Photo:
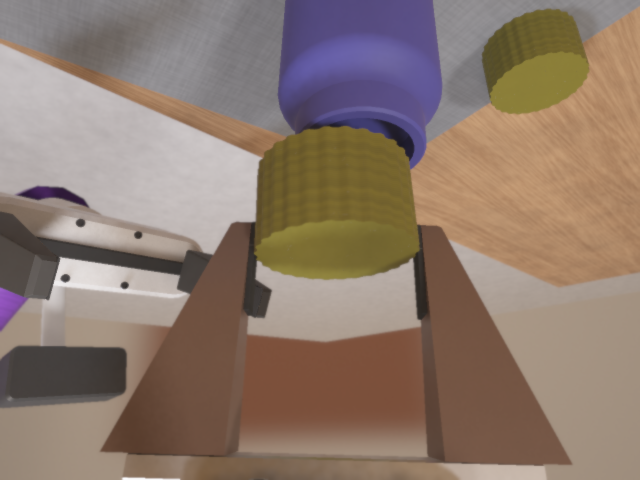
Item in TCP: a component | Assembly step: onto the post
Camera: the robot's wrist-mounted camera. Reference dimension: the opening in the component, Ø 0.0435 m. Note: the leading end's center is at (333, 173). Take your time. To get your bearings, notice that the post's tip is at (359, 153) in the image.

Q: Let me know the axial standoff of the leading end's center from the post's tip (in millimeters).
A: 5 mm

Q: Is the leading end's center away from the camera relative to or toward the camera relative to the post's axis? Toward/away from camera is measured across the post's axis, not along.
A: Away

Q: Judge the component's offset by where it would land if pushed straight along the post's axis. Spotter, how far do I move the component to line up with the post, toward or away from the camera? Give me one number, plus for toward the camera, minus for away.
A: +3 mm

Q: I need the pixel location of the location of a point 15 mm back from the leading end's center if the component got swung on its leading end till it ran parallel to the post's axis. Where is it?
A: (332, 214)

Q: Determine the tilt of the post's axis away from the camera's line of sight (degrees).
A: 55 degrees

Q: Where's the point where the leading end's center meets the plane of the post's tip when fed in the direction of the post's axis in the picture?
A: (333, 159)

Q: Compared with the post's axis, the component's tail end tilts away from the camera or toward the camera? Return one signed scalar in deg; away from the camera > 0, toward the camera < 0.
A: 1

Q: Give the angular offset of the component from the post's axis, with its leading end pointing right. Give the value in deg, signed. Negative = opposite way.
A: -3

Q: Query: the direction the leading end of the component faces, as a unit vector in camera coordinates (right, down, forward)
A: [-0.02, -0.92, 0.39]

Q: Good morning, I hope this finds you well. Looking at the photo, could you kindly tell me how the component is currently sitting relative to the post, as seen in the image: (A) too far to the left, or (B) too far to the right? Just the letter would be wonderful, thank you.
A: A

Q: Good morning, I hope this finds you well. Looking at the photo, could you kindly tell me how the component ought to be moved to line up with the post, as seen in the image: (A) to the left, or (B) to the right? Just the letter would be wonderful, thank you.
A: B

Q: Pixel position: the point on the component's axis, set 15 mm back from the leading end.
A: (334, 215)

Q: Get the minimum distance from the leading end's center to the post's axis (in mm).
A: 9 mm
